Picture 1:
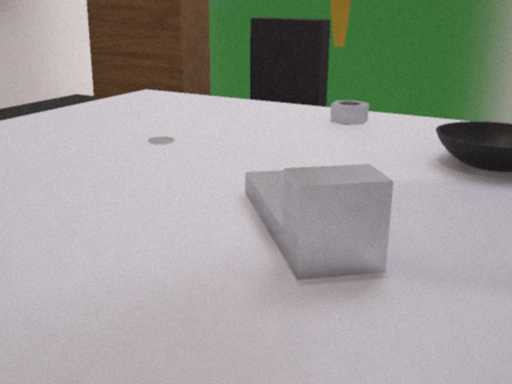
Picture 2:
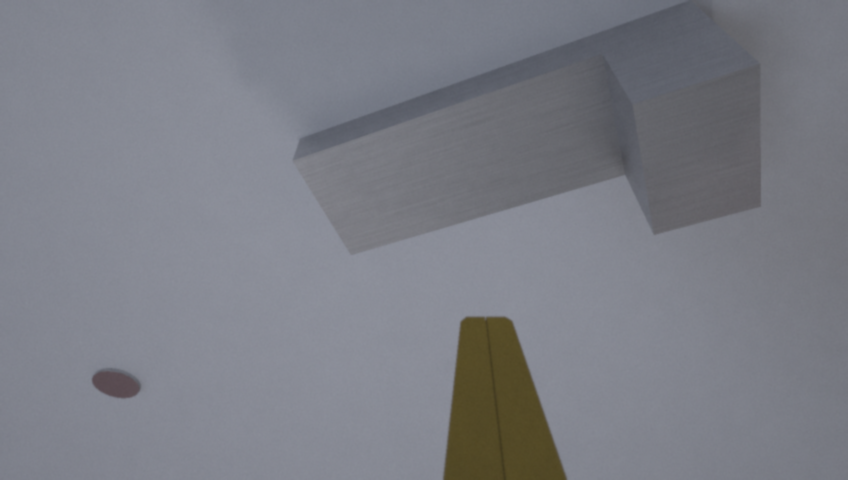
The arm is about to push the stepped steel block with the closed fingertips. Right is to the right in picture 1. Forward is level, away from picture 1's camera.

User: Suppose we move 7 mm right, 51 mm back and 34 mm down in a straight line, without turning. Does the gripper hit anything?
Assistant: No.
